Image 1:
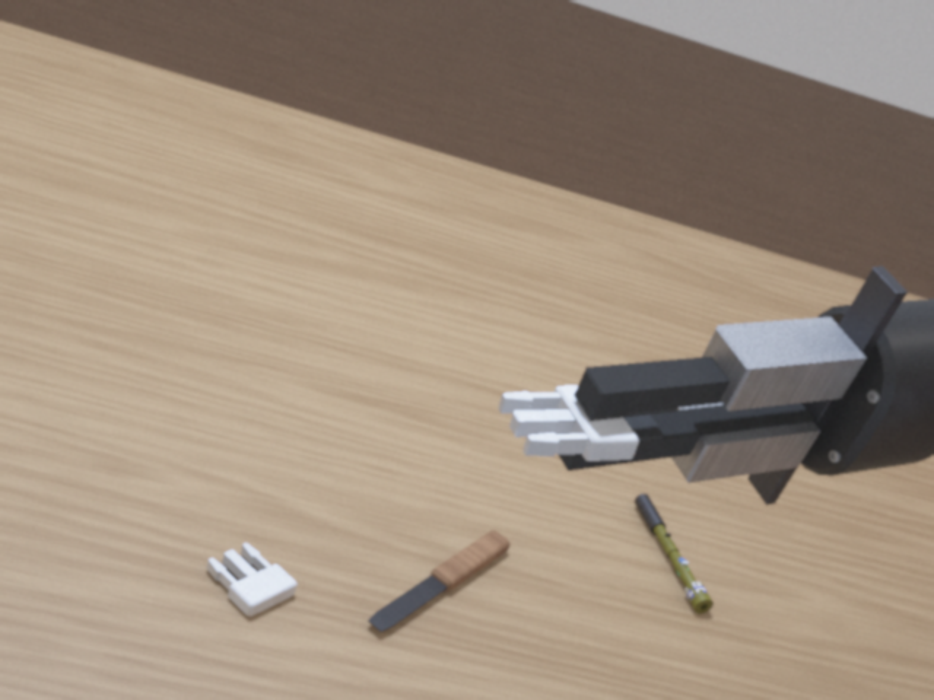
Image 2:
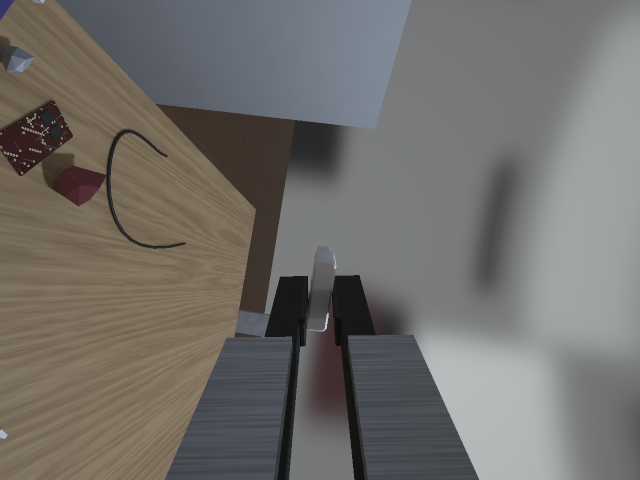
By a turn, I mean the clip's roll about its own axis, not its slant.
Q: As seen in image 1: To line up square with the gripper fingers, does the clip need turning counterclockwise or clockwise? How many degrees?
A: clockwise, 9°

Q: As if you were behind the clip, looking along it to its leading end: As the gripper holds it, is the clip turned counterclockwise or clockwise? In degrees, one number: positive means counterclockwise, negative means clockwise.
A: -9

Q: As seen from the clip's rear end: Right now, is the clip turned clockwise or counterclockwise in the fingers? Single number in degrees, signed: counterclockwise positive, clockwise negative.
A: -9

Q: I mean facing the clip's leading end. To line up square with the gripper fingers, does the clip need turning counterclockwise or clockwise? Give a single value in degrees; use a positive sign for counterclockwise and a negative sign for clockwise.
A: -9
